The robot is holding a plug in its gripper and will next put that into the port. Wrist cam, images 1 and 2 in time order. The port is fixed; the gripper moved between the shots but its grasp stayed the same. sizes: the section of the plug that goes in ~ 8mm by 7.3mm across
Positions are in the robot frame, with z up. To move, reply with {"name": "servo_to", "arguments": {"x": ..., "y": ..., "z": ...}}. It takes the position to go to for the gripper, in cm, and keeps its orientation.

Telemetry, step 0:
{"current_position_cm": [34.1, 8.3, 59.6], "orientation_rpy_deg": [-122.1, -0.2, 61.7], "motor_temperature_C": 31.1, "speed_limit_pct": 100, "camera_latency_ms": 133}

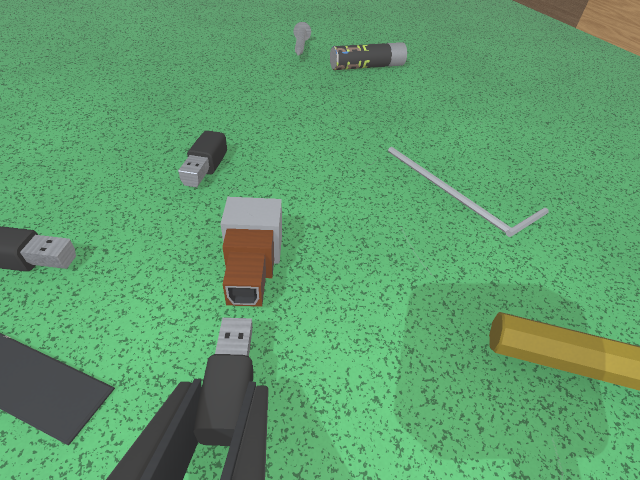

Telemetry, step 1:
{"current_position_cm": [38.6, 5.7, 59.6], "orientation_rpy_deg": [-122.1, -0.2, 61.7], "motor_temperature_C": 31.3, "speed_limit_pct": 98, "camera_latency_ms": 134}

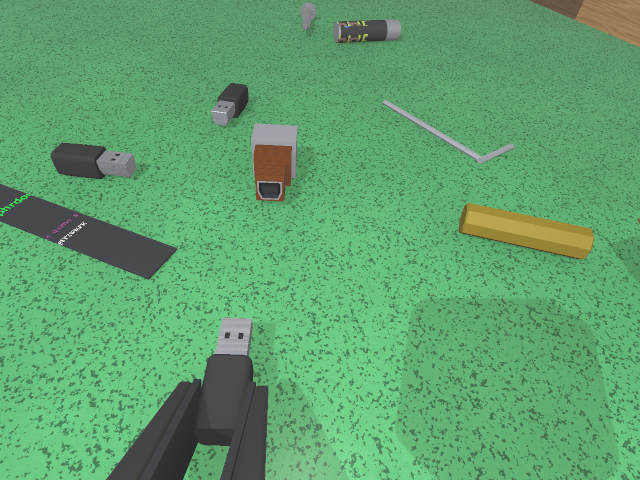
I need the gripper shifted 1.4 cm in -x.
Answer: {"name": "servo_to", "arguments": {"x": 37.2, "y": 5.7, "z": 59.6}}
